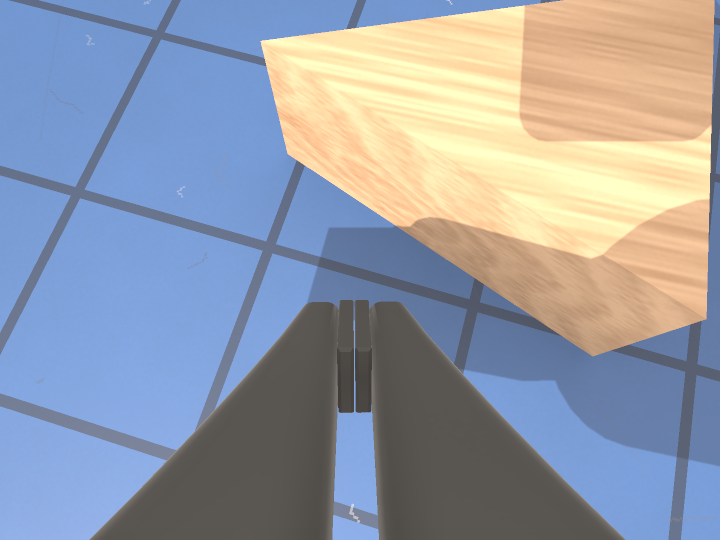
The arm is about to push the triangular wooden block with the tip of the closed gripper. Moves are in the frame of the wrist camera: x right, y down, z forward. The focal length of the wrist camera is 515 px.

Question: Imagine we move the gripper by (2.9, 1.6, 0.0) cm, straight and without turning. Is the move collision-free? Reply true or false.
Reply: true

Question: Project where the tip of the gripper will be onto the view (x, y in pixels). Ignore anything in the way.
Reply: (517, 418)
